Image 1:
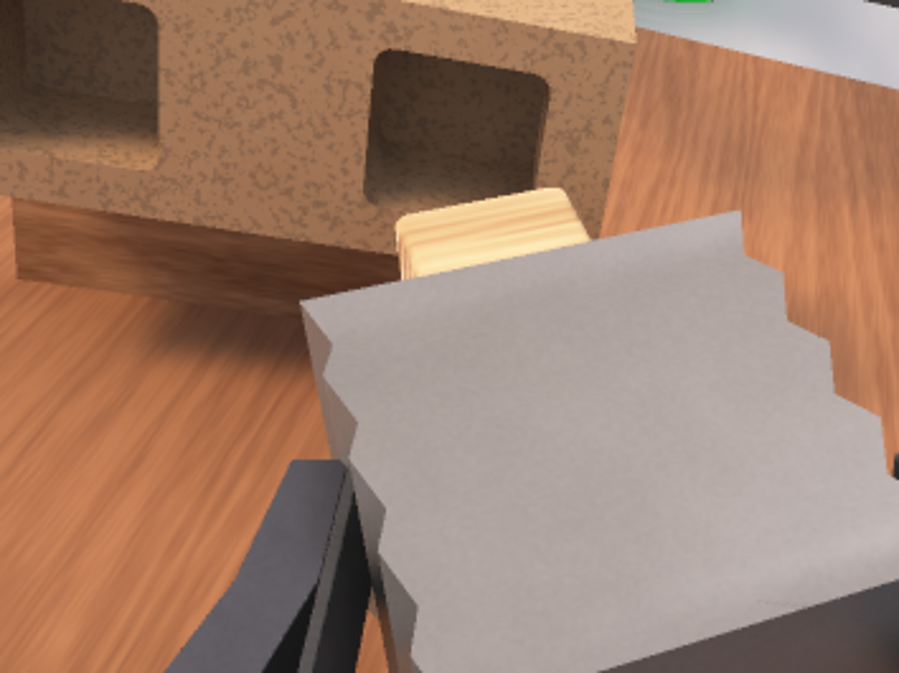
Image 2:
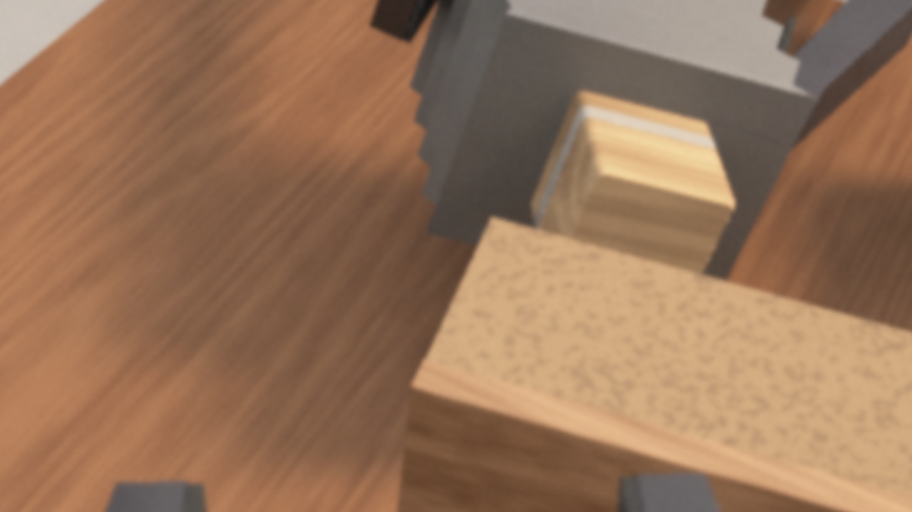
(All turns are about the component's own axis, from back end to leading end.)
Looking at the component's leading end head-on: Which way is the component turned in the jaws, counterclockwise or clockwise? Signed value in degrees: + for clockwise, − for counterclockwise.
-2
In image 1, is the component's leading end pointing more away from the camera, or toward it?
away
